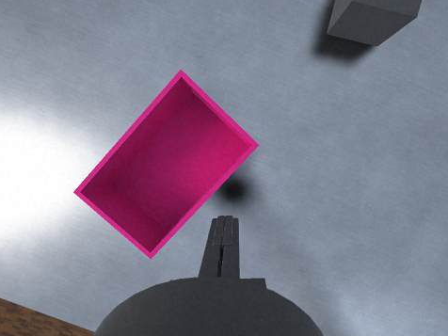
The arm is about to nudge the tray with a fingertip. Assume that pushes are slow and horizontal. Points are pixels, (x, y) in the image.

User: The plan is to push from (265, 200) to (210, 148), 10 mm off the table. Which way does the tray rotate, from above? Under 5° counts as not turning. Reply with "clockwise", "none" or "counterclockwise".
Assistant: counterclockwise
